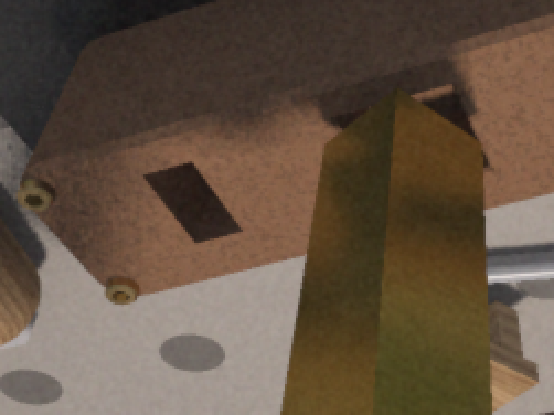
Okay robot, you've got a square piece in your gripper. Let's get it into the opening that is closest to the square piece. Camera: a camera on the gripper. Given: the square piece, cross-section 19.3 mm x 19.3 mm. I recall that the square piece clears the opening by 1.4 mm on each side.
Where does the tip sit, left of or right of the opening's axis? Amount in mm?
2.0 mm left

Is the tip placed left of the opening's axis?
yes

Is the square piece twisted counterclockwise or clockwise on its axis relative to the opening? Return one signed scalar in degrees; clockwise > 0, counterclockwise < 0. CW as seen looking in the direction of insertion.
-28.1

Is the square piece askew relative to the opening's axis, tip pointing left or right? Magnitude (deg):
3.0 degrees right

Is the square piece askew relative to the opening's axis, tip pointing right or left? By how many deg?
3.0 degrees right

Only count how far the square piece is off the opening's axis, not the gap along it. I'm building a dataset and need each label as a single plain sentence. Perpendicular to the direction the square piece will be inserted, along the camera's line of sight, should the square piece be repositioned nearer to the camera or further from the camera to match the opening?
It should be repositioned further from the camera.

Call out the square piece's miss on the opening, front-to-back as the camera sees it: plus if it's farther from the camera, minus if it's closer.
-5.4 mm

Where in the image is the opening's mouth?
(414, 144)

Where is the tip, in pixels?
(402, 144)

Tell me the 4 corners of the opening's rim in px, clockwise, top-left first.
(333, 119), (451, 86), (490, 168), (379, 197)

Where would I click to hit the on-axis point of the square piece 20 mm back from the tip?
(396, 247)

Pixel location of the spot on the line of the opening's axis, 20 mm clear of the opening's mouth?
(415, 241)

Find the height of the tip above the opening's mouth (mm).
4.7

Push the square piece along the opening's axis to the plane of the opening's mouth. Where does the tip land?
(402, 123)

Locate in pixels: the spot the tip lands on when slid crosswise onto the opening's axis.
(414, 165)
